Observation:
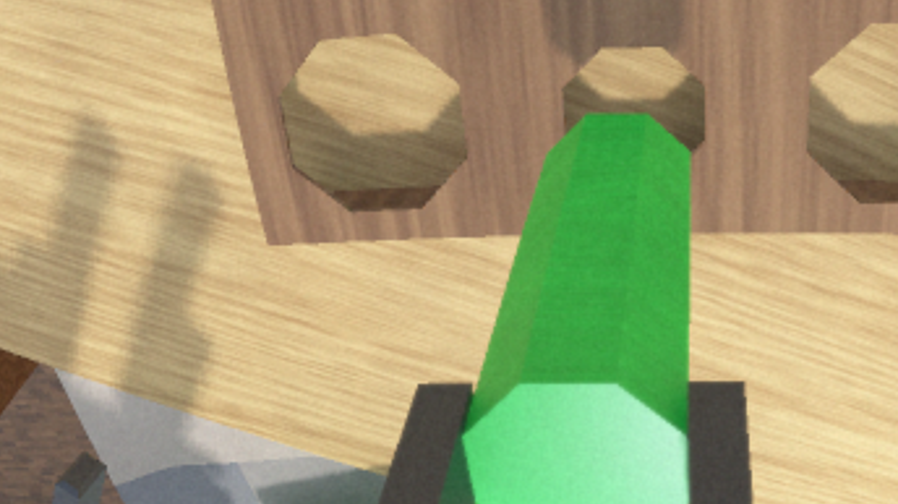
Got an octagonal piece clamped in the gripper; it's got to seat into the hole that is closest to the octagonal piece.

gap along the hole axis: 34 mm
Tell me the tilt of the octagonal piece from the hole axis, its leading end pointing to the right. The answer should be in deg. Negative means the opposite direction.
0
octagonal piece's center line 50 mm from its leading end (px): (598, 321)
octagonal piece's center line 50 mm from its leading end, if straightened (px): (599, 320)
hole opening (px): (634, 115)
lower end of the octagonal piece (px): (619, 179)
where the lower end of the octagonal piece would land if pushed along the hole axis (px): (628, 115)
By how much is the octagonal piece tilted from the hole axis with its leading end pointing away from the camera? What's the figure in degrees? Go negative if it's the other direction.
0
